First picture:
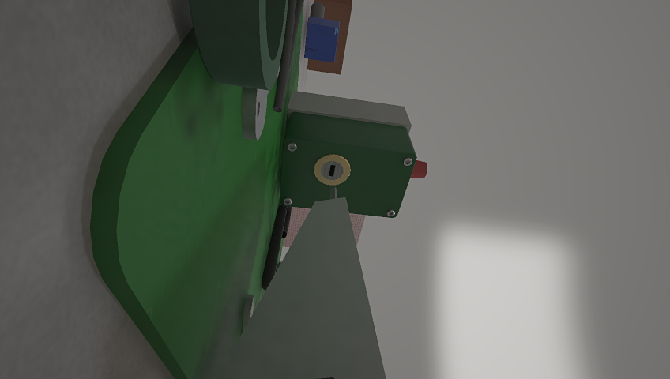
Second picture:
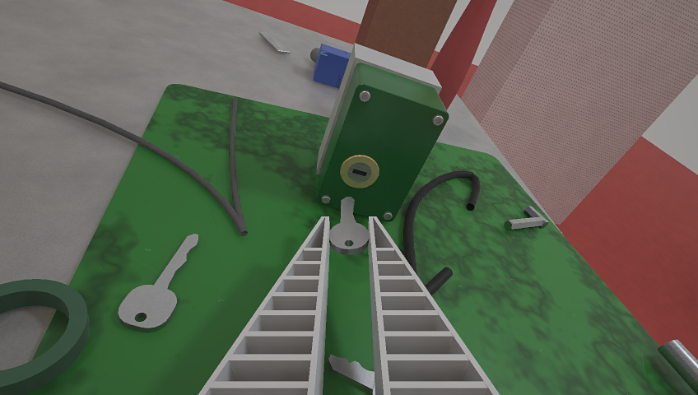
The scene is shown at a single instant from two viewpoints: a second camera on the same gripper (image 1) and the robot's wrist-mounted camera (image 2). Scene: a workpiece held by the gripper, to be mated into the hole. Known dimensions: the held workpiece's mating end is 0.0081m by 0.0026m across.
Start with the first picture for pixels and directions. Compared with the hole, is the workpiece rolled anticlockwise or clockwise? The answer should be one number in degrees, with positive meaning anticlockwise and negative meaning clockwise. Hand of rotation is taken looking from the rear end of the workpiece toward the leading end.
19
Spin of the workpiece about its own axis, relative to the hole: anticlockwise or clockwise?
anticlockwise
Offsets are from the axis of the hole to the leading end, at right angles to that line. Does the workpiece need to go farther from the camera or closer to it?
Farther from the camera, by 6.6 mm.
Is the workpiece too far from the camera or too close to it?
Too close to the camera, by 6.6 mm.
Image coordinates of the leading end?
(334, 190)
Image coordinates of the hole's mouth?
(332, 170)
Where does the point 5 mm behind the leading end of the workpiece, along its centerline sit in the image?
(333, 195)
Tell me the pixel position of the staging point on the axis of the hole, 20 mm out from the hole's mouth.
(331, 190)
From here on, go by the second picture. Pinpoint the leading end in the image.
(348, 198)
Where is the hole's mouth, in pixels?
(359, 172)
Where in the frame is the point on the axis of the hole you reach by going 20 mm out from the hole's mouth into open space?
(360, 192)
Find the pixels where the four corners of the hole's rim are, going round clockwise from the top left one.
(353, 168), (367, 172), (365, 176), (352, 172)
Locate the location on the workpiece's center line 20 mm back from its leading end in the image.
(348, 224)
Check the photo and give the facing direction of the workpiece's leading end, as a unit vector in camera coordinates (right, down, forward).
[0.00, -0.60, 0.80]
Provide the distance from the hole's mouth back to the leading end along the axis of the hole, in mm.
28.6
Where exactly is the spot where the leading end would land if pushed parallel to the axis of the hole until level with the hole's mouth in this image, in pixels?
(348, 169)
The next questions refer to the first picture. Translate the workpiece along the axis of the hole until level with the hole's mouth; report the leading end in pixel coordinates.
(334, 161)
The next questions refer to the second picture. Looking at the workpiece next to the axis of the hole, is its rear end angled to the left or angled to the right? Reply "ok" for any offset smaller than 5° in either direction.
ok
